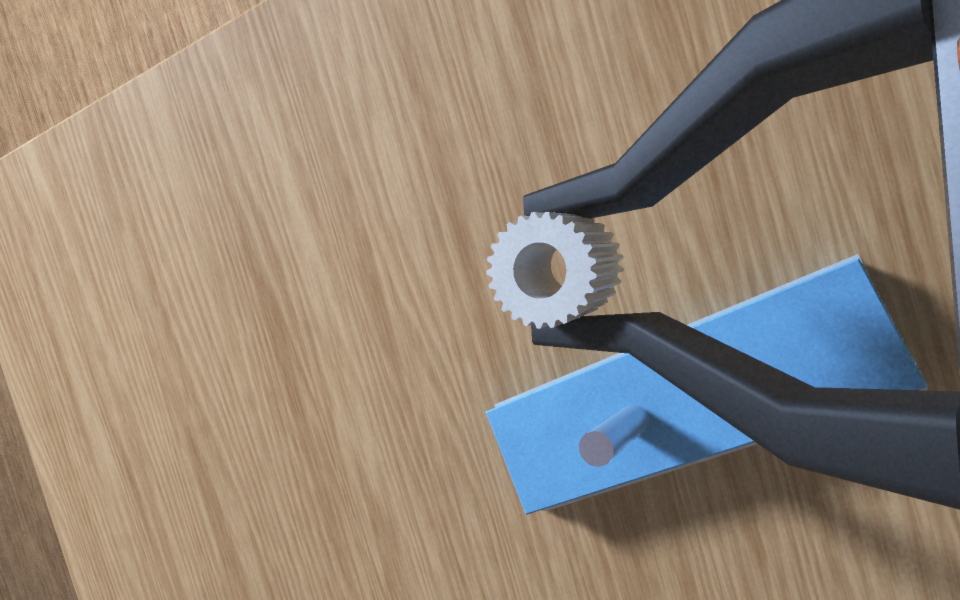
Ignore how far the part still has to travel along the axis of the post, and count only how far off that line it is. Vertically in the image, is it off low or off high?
High

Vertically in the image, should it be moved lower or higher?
Lower

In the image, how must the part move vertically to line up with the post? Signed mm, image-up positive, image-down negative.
-41.6 mm

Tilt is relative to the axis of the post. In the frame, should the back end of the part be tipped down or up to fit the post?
up
